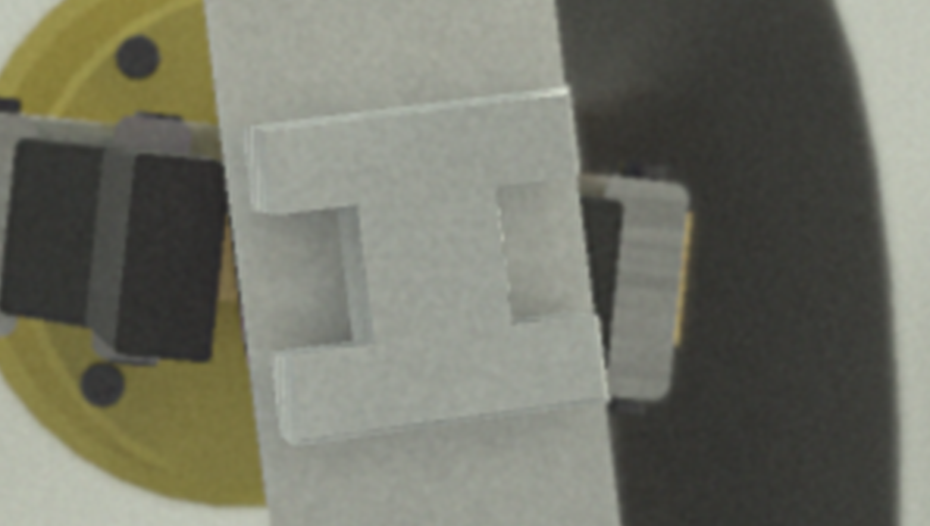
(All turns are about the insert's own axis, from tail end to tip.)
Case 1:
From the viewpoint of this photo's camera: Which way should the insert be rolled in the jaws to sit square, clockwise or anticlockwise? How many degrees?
Clockwise, 13°
